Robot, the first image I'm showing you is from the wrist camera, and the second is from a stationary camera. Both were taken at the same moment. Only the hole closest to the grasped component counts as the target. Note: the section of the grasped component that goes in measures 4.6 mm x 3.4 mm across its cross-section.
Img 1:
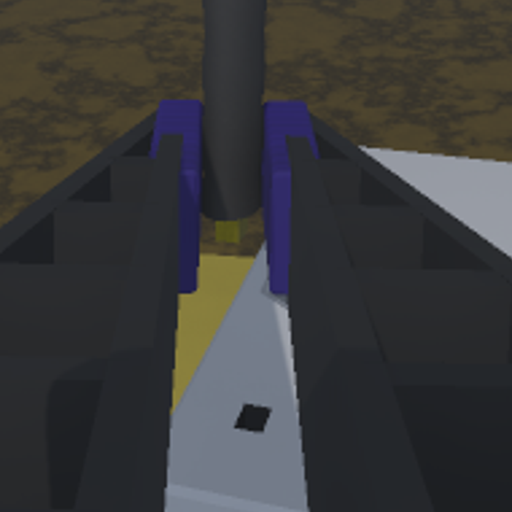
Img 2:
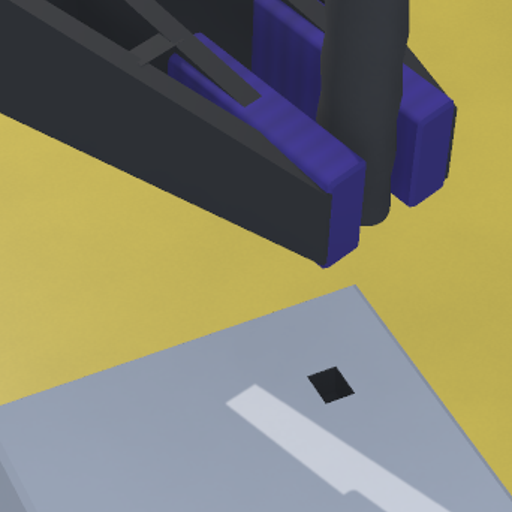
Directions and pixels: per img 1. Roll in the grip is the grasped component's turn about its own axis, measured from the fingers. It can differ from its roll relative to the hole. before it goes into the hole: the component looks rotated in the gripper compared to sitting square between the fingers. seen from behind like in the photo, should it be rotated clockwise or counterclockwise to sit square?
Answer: counterclockwise

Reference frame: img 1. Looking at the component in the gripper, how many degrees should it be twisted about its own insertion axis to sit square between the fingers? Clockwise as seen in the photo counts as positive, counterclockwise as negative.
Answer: -17°

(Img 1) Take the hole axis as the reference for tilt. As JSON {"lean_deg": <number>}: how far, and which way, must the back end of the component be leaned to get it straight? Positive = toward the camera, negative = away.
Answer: {"lean_deg": 7}

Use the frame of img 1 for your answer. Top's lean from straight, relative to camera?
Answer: 7° away from the camera.

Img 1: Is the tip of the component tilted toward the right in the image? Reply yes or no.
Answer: no

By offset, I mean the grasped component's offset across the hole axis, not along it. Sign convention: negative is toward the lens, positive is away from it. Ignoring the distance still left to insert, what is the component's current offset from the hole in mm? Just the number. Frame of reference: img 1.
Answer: 0.8

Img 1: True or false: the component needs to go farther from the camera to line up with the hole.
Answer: False

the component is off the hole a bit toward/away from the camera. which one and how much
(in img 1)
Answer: away, 0.8 mm

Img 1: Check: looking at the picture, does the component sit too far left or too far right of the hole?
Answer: Too far left

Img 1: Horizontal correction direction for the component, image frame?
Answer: right
